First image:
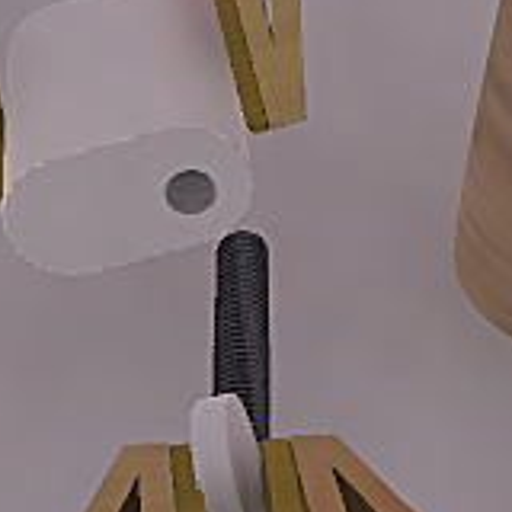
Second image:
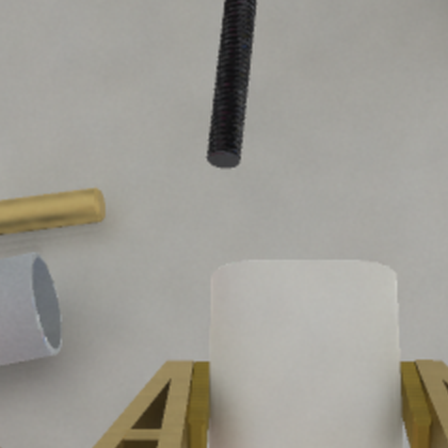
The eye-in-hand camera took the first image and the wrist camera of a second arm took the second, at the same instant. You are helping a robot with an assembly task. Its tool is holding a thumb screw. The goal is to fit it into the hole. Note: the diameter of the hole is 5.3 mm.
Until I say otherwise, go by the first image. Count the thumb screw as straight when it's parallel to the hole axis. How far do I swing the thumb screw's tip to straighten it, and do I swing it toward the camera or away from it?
2°, away from the camera
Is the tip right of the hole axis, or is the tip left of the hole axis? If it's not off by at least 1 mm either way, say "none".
Right
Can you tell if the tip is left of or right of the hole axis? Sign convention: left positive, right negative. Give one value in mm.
-4.3
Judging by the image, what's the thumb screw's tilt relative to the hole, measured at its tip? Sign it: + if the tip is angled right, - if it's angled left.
5°
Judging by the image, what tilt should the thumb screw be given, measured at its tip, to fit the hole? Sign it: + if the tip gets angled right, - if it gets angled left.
-5°
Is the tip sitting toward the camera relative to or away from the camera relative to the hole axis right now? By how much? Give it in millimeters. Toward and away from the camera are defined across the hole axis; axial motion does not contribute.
Toward, 3.6 mm
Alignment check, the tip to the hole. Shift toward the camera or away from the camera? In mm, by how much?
Away, 3.6 mm
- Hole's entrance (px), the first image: (190, 192)
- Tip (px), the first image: (242, 250)
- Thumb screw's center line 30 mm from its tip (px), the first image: (240, 467)
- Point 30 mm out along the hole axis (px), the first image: (209, 372)
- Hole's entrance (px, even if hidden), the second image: (257, 279)
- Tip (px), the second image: (223, 161)
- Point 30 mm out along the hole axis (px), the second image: (257, 88)
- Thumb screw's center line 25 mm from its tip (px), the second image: (239, 11)
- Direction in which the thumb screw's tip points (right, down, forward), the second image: [-0.08, 0.93, -0.35]
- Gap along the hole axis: 16.8 mm
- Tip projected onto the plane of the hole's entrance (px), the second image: (222, 272)
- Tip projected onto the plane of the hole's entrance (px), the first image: (229, 157)
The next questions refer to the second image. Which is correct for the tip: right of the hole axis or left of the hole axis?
Left
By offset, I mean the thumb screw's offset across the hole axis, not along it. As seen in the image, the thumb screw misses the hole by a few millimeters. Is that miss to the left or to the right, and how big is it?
To the left, 4.9 mm
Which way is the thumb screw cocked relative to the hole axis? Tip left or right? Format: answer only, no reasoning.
Left
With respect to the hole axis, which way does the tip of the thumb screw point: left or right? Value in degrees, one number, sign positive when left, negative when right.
5
